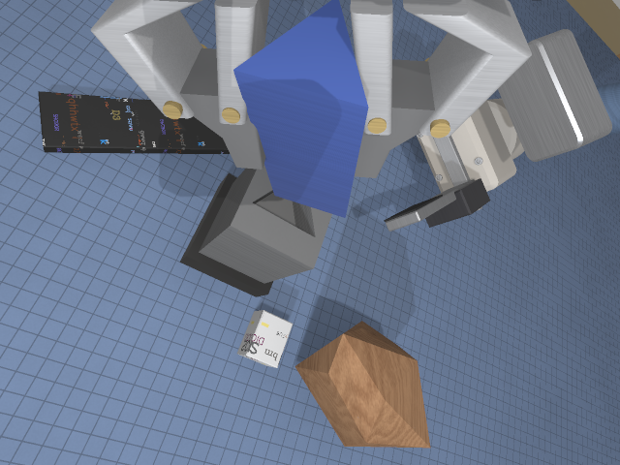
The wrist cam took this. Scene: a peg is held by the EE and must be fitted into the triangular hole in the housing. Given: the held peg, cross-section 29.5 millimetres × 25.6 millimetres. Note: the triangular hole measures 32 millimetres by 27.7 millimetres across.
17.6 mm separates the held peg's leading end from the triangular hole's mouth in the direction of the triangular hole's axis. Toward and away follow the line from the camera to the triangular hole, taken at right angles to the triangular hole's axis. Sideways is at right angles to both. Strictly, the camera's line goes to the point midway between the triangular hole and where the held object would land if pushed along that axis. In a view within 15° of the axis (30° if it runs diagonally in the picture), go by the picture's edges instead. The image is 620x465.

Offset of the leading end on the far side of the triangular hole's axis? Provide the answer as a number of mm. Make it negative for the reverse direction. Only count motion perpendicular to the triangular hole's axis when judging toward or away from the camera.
+2.7
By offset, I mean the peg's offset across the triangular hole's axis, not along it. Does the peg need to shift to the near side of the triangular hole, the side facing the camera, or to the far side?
near
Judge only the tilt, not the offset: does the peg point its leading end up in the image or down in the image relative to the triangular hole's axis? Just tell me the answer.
Down
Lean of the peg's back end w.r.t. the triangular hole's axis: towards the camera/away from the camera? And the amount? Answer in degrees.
24 degrees towards
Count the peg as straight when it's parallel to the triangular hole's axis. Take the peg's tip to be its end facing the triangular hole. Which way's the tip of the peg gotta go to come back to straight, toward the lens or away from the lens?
Toward
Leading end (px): [316, 187]
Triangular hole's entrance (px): [291, 202]
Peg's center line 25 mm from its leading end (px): [315, 158]
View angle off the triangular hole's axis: 32 degrees
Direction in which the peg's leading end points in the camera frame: [0.03, 0.29, 0.96]
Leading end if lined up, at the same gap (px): [311, 189]
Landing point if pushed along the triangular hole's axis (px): [296, 200]
